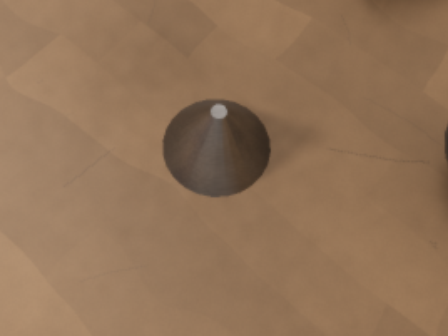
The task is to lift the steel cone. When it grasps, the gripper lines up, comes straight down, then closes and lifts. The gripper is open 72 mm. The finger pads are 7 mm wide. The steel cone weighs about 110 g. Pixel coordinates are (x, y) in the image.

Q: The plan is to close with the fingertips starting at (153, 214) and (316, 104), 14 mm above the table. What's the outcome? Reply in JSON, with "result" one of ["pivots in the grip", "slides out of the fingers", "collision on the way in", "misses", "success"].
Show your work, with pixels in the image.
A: Way in: clear.
The fingers overlap it by 3 mm from their tips.
They meet a corner or a slope.
That's too steep for friction to hold.
Answer: {"result": "slides out of the fingers"}
